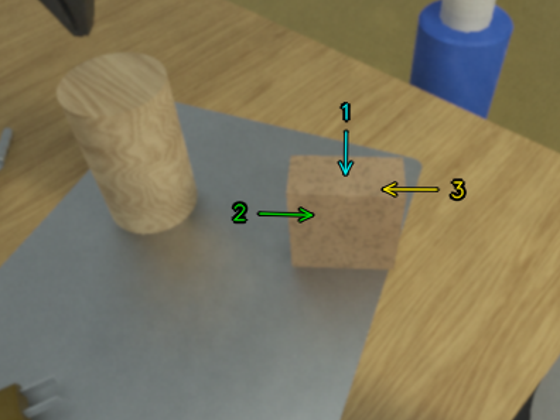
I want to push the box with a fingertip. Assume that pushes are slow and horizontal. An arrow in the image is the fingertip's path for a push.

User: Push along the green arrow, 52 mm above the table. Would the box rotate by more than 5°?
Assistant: Yes.
